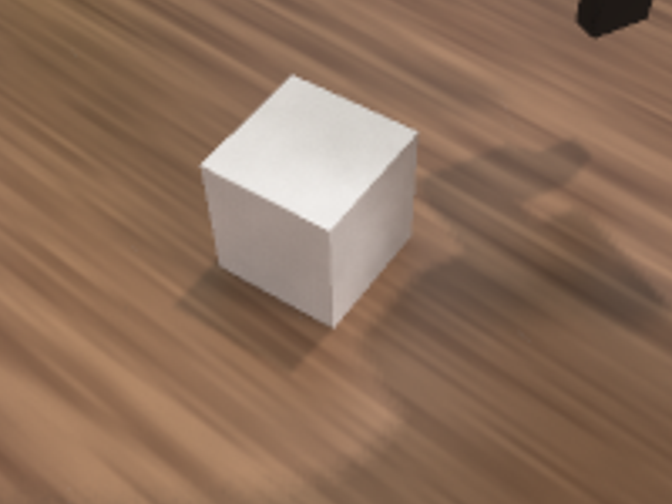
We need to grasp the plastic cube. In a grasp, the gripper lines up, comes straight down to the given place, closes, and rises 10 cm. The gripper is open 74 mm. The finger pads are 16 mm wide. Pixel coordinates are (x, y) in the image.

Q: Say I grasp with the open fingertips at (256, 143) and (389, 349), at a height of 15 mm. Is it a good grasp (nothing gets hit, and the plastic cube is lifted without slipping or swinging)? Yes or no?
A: Yes
